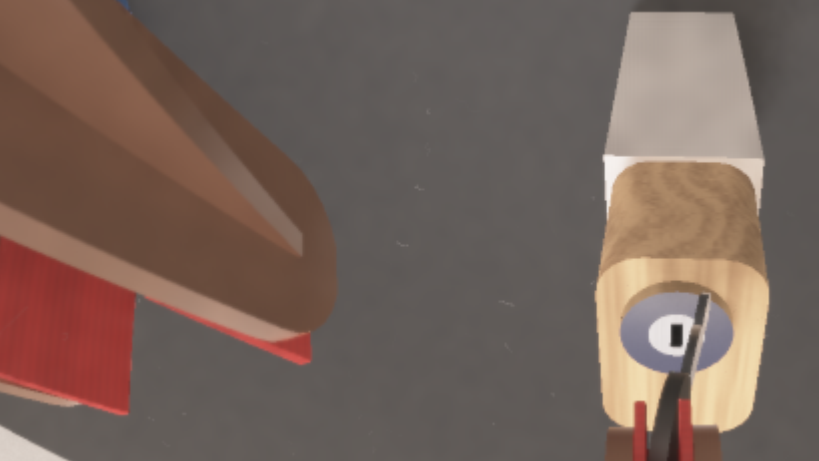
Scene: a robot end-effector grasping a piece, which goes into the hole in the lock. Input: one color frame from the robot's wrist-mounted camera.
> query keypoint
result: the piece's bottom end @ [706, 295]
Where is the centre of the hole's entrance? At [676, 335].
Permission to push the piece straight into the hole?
No. Tilt the piece's rear end 10 deg right, pivoting on its leading end. Move the piece 6.4 mm left and 11.8 mm to the far side. Then push it straight in.
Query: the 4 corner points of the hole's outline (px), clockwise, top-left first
[670, 323], [683, 323], [682, 347], [670, 347]
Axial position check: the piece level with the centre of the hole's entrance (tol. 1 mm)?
Yes
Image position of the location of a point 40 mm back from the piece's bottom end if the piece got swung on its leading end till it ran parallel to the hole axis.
[708, 450]
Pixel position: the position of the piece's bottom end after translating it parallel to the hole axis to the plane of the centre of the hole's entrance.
[706, 294]
